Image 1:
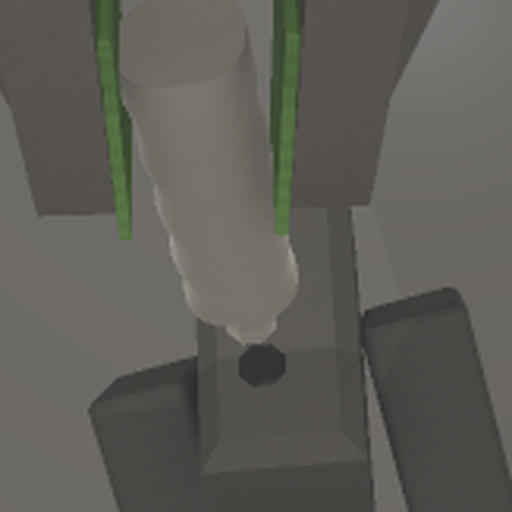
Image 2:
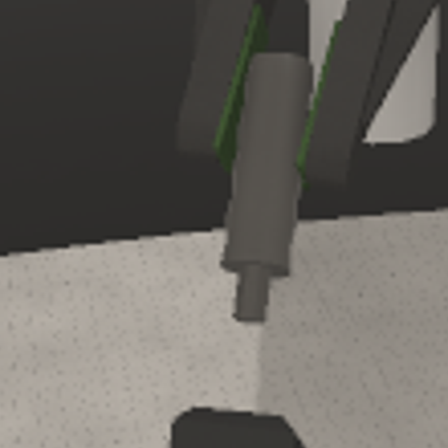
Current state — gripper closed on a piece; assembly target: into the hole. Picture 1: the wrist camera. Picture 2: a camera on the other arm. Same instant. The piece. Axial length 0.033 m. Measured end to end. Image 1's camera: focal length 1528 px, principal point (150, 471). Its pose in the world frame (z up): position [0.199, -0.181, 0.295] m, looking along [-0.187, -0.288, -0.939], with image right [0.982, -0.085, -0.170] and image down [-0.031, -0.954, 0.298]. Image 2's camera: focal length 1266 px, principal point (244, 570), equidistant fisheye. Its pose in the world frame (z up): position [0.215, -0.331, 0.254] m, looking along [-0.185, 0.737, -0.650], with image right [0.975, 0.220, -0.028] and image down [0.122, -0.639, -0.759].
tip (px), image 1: (251, 323)
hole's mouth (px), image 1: (262, 365)
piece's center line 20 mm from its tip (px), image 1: (212, 169)
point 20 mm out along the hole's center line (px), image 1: (229, 234)
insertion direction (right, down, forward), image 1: [0.18, 0.41, 0.89]
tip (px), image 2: (249, 320)
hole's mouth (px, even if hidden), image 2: (235, 418)
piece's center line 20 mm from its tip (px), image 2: (269, 160)
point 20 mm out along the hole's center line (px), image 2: (256, 255)
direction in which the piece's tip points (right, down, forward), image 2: [-0.12, 0.99, -0.01]
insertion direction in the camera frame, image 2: [-0.13, 0.99, -0.01]
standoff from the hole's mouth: 11.3 mm
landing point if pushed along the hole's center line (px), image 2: (236, 415)
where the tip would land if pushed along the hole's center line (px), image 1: (268, 391)
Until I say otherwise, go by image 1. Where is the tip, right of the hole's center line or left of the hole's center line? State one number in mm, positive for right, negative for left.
0.0
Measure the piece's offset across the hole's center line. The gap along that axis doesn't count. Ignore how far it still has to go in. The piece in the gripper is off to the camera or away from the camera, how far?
To the camera, 2.6 mm.
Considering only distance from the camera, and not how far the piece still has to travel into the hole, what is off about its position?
It is too close to the camera
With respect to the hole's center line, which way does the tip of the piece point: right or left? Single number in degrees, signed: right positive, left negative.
0
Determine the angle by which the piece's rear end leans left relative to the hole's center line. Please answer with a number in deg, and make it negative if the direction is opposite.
0
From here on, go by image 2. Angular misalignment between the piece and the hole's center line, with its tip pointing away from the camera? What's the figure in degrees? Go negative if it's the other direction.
0
